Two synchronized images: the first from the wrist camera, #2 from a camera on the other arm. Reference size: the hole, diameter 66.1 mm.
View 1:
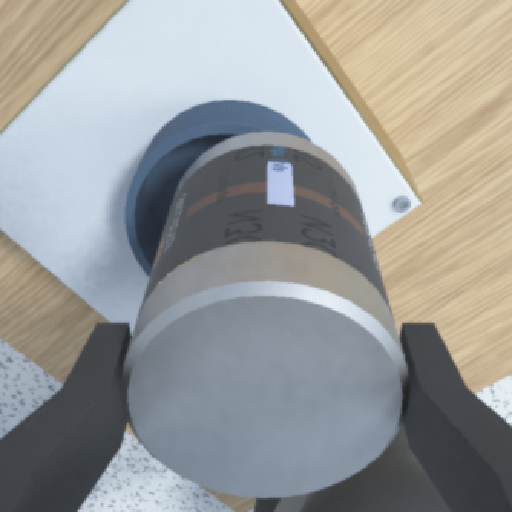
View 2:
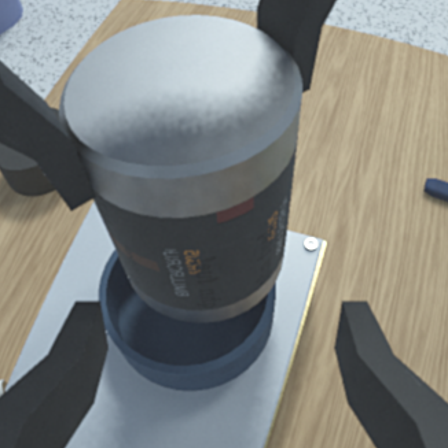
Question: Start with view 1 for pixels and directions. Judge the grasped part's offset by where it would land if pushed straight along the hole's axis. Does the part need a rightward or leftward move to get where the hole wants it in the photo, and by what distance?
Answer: Leftward, 12 mm
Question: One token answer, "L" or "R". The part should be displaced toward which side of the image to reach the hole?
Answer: L
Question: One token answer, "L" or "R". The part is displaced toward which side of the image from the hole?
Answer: R
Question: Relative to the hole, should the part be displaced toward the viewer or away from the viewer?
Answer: Away from the viewer
